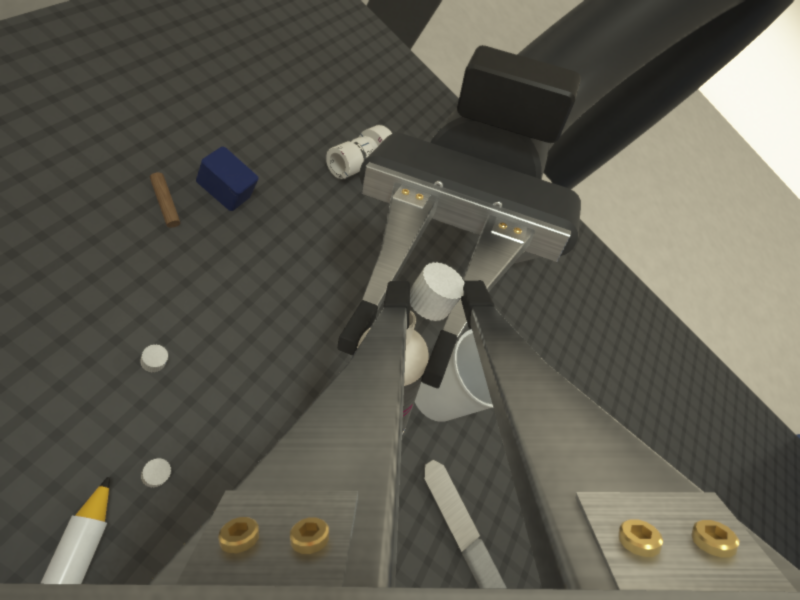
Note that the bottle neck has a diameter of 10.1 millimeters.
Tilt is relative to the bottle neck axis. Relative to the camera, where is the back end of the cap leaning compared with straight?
Away from the camera
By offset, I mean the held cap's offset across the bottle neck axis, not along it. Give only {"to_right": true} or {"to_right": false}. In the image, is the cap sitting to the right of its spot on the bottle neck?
{"to_right": true}
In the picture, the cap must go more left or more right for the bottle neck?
More left
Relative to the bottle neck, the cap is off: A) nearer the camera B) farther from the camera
A
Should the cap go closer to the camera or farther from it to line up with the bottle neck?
Farther
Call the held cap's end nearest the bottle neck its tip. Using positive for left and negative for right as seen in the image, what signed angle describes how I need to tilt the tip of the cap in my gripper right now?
-15°
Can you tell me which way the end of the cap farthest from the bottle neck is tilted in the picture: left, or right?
Right
